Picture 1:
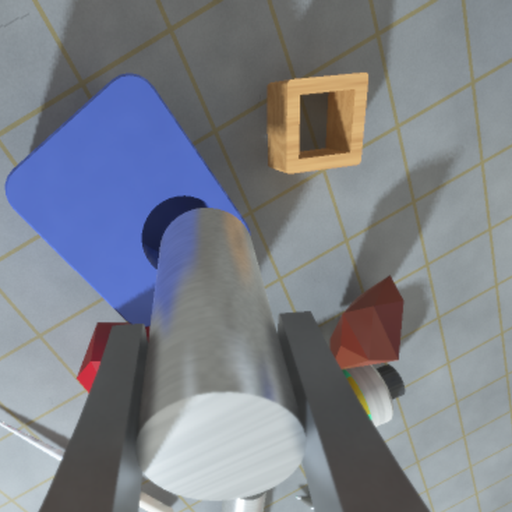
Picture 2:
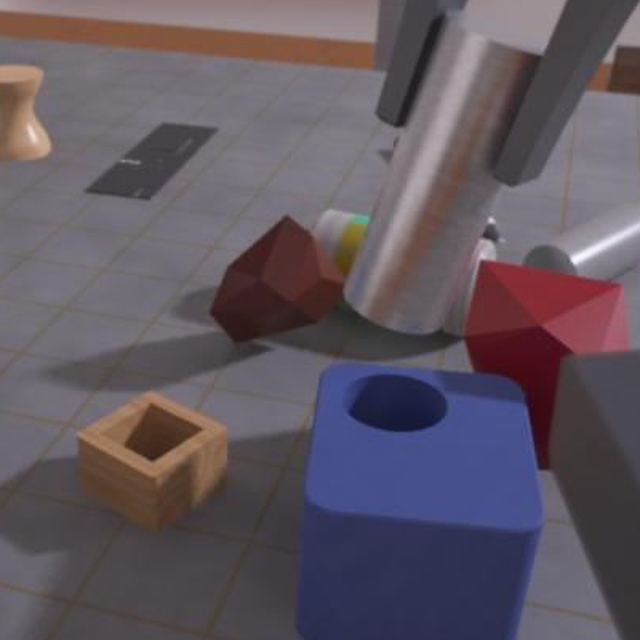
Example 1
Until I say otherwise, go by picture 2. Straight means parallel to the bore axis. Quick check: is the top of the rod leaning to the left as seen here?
No.
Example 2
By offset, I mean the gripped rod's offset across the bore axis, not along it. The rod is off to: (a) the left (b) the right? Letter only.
a
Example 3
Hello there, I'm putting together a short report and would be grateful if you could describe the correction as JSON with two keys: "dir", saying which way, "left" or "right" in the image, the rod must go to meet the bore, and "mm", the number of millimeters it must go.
{"dir": "right", "mm": 3}
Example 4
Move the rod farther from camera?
Yes
